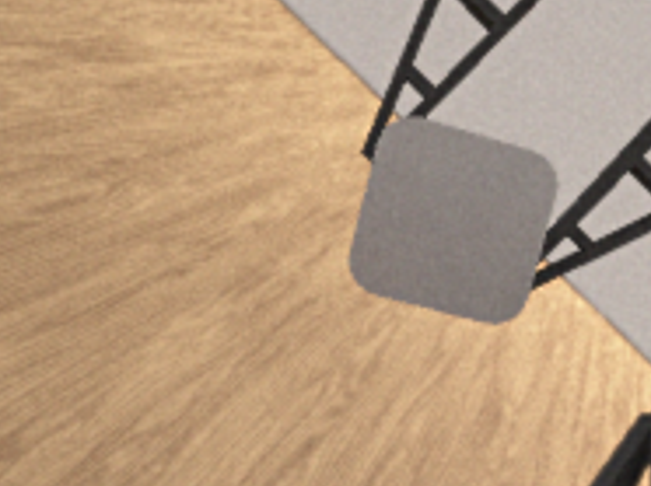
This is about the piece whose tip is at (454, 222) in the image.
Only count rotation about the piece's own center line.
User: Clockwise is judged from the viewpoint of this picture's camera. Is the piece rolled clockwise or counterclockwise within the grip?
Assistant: counterclockwise
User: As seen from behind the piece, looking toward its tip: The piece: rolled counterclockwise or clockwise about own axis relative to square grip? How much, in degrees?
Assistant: clockwise, 28°
